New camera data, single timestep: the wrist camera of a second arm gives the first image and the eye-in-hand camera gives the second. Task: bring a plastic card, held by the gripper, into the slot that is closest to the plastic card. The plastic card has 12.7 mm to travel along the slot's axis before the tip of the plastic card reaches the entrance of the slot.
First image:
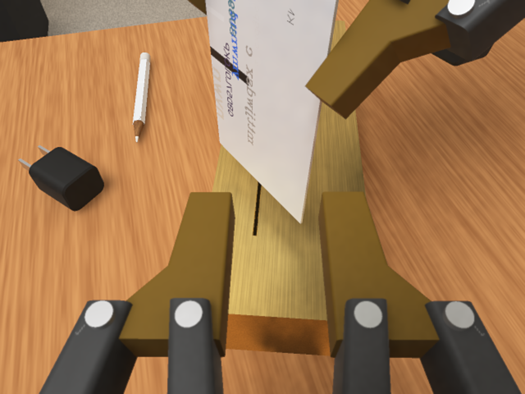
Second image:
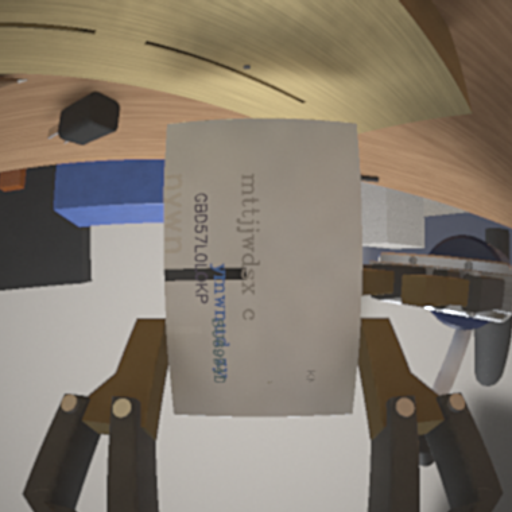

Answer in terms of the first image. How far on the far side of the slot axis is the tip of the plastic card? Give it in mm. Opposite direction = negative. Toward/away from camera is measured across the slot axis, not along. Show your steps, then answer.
The first image: tip at [257, 179], slot at [259, 183]
The second image: tip at [261, 118], slot at [238, 72]
Let g be the gap along the axis, d the offset away from the first image's camera, and s the offset to the right in the first image
s ≈ -0.8 mm
In the first image it looks 1.6 mm out along the axis: 0.65 g + 0.76 d = 1.6
In the second image it looks 13.5 mm out along the axis: 0.82 g - 0.32 d - 0.48 s = 13.5
Solving: g = 12.6 mm, d = -8.7 mm
So: -8.7

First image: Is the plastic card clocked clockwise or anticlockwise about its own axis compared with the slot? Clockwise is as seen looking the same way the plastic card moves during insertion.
anticlockwise

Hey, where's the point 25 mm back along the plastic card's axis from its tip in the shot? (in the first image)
[257, 133]

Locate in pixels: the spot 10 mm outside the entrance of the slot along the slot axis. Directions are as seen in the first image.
[259, 168]

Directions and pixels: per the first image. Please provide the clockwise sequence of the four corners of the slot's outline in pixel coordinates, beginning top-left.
[262, 142], [265, 142], [256, 233], [253, 233]

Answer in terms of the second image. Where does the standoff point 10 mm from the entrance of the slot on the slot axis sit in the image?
[237, 100]

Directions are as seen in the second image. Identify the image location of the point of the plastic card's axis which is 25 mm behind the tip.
[262, 201]

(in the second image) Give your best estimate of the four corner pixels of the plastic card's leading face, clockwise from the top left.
[171, 123], [352, 122], [351, 123], [172, 124]

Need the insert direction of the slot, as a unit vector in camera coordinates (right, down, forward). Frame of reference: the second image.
[-0.01, -0.98, -0.18]

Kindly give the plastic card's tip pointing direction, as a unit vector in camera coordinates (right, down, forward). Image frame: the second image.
[-0.01, -0.98, -0.18]

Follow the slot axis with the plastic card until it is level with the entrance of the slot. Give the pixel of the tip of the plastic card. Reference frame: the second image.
[261, 82]

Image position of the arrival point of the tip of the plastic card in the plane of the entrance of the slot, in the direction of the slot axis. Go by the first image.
[257, 199]
